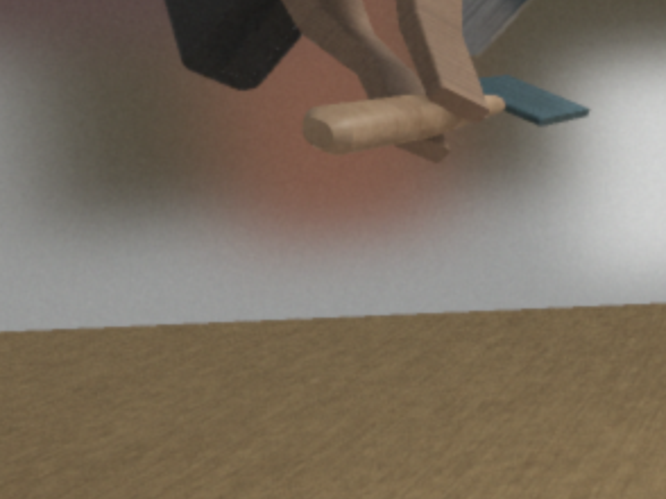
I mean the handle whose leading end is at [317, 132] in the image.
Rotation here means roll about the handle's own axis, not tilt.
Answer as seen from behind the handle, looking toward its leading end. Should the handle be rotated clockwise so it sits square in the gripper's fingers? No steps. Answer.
no

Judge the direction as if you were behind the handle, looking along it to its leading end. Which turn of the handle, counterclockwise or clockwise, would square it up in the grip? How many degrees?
counterclockwise, 29 deg
